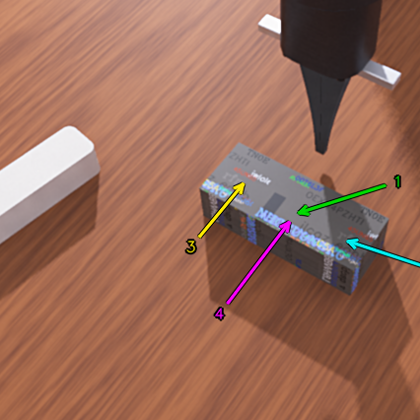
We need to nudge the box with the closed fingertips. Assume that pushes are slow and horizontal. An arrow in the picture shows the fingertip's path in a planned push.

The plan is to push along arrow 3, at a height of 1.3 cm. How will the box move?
It slides, and turns clockwise by about 20° (seen from above).
